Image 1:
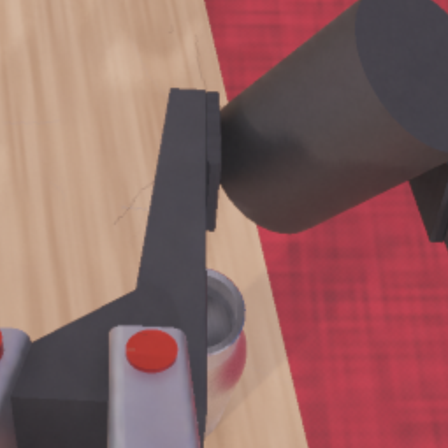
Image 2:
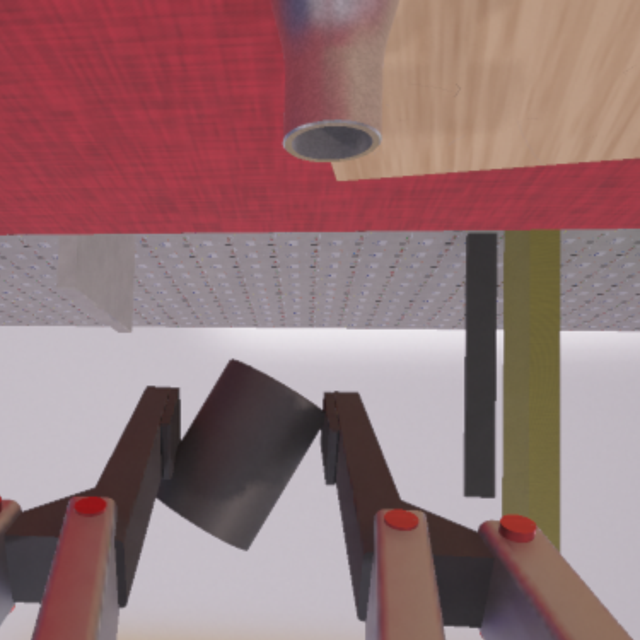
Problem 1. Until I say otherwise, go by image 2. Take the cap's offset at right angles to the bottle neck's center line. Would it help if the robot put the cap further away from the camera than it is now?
No

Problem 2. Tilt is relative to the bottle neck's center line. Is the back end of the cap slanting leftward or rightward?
It slants leftward.

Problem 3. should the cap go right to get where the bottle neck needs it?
yes
